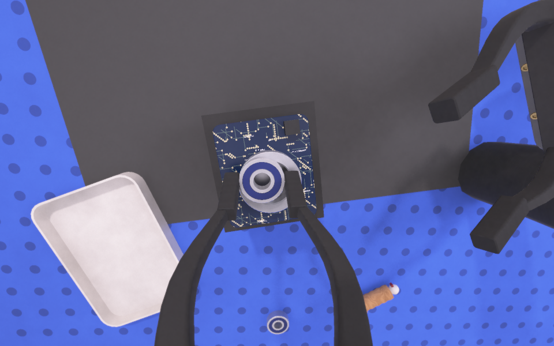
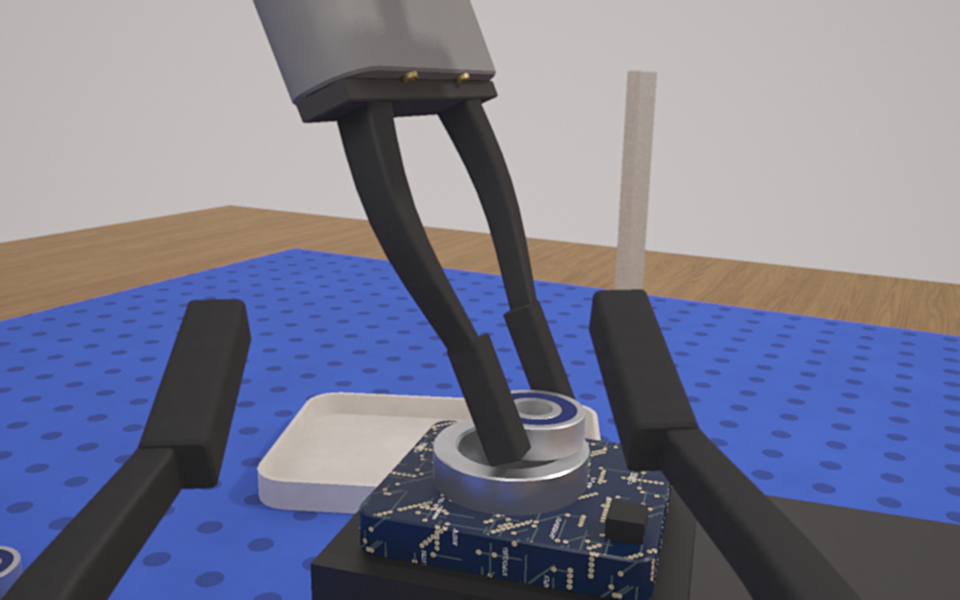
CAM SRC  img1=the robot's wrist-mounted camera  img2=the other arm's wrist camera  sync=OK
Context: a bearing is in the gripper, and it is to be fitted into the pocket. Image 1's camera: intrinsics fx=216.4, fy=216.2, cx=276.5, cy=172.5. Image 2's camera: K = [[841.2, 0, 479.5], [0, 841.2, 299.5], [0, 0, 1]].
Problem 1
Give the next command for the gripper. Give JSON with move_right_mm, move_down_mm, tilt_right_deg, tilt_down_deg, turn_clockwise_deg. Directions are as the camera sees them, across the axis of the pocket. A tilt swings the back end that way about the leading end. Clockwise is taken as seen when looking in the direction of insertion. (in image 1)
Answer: {"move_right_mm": 6.0, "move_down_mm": 4.4, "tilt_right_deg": 1, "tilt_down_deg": 1, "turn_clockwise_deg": 0}
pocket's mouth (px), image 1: [270, 183]
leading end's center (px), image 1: [262, 178]
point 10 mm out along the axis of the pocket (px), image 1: [271, 187]
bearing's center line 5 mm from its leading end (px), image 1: [262, 179]
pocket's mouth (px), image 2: [511, 444]
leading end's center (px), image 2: [531, 438]
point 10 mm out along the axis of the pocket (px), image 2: [512, 413]
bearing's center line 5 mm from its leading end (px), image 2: [532, 422]
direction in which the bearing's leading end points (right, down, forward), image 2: [-0.03, 0.97, 0.25]
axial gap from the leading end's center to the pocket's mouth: 0 mm
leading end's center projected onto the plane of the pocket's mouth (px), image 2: [531, 439]
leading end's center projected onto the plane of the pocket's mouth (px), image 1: [262, 177]
